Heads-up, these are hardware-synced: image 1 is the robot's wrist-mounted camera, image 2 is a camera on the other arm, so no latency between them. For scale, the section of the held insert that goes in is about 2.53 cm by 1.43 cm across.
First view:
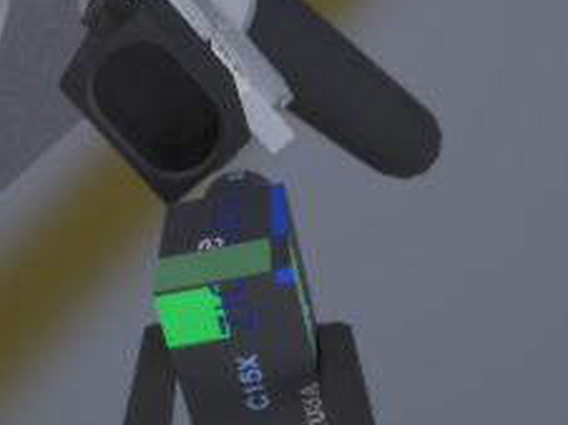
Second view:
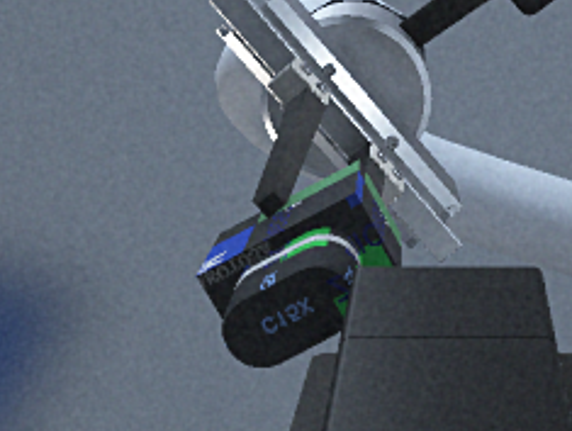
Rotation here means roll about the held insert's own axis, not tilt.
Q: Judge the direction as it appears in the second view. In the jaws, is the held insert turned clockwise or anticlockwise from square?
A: clockwise
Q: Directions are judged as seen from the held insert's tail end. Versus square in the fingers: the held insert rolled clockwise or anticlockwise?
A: anticlockwise
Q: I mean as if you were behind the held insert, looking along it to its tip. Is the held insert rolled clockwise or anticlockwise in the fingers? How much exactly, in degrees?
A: anticlockwise, 12 degrees
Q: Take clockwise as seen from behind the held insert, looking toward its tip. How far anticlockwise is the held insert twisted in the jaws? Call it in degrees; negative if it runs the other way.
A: 12
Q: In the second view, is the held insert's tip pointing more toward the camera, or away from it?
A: toward
